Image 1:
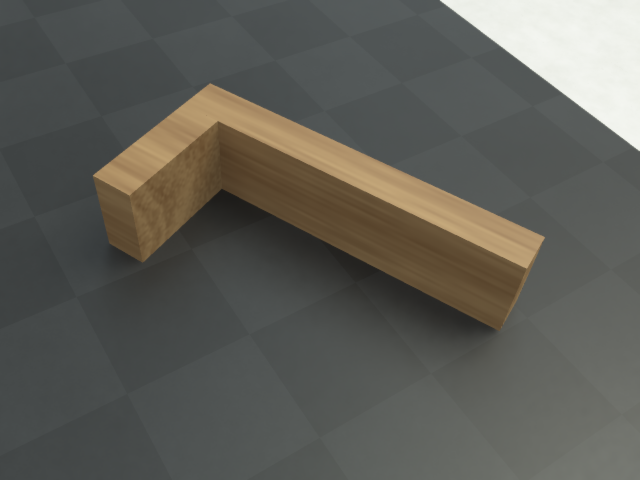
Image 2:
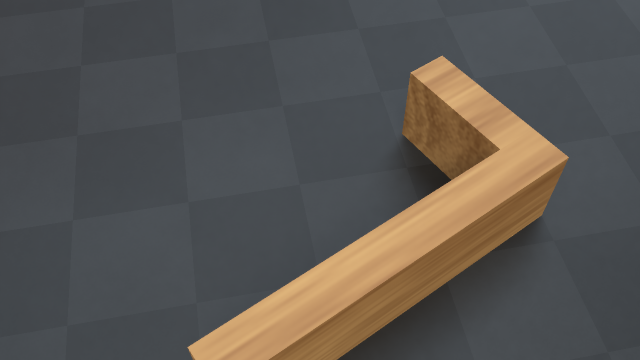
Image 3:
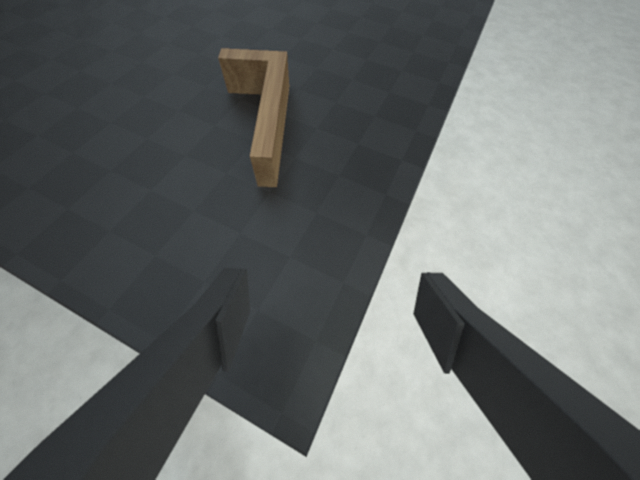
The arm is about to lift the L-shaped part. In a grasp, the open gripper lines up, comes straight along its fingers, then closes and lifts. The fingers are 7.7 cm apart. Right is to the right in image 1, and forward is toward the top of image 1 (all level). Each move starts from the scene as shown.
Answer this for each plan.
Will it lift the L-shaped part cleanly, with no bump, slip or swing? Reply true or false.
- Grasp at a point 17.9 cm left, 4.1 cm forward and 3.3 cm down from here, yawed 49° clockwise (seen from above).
false
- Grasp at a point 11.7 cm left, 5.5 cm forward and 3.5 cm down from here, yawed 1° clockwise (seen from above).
false
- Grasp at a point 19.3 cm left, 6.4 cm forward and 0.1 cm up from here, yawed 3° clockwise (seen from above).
false
